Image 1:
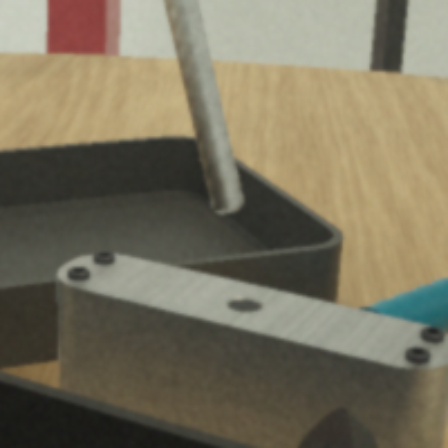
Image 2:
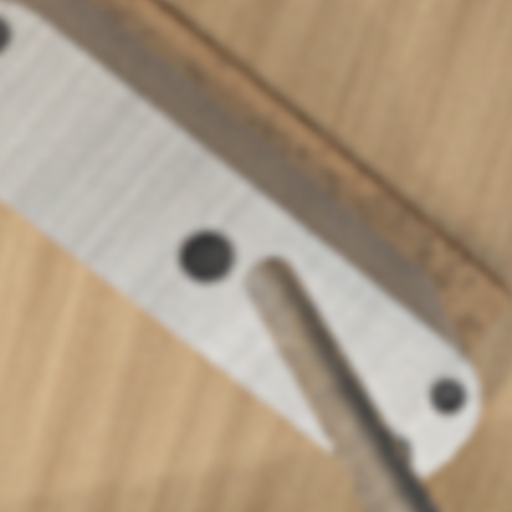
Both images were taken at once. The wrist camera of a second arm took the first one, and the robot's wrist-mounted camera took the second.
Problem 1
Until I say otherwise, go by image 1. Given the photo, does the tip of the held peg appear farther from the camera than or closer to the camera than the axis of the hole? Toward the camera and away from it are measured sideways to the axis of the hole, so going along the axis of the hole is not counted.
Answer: closer
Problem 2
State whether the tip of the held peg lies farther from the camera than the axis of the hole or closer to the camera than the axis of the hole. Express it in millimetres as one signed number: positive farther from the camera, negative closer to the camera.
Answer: -6.2
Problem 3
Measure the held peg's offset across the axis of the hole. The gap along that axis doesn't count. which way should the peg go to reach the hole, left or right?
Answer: right
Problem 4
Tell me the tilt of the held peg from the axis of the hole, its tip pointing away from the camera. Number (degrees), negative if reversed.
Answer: -7
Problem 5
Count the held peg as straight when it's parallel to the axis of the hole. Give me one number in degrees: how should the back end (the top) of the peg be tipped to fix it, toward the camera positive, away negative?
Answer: +7°
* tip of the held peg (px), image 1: (229, 210)
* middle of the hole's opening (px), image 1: (244, 304)
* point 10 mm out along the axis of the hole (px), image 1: (247, 252)
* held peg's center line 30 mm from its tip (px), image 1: (188, 35)
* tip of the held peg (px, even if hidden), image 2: (267, 275)
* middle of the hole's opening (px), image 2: (207, 258)
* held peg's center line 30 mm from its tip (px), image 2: (368, 449)
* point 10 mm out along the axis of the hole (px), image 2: (210, 289)
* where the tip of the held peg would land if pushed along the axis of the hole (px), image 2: (254, 215)
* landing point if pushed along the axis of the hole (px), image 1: (223, 317)
